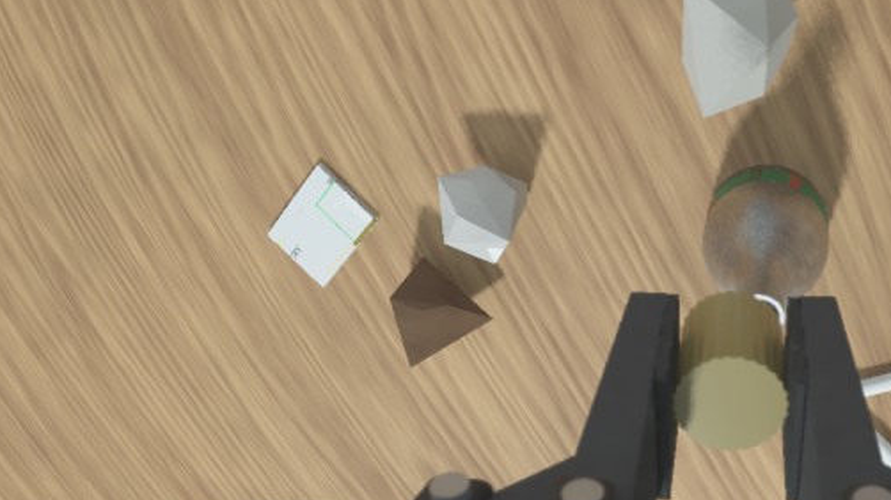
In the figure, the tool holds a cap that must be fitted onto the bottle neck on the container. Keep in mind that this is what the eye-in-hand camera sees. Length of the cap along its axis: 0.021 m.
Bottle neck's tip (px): (758, 317)
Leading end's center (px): (732, 335)
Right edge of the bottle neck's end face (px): (784, 320)
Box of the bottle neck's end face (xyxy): [732, 294, 785, 340]
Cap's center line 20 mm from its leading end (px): (730, 401)
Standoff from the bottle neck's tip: 0.0260 m
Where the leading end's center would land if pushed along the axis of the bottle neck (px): (741, 269)
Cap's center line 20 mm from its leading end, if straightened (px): (722, 401)
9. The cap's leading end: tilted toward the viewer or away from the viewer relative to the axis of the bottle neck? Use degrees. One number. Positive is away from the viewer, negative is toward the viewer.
0
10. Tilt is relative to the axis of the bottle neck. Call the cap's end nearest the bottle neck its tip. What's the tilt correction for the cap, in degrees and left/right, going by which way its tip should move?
3° right
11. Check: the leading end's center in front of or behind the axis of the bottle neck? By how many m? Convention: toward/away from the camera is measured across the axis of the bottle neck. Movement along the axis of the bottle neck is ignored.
In front, 0.0104 m
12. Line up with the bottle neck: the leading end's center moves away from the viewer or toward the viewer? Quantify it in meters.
Away, 0.0104 m
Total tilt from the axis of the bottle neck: 3°
